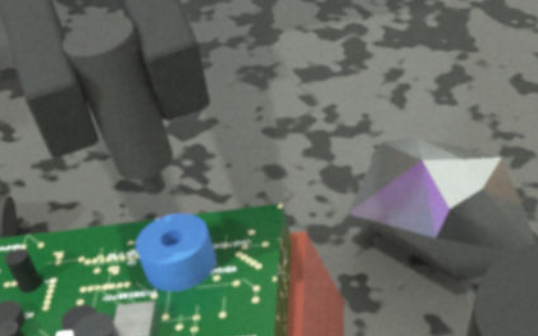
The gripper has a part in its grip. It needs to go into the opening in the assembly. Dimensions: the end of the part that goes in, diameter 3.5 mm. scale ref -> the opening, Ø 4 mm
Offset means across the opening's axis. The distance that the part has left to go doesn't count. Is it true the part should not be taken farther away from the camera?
No

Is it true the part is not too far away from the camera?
Yes
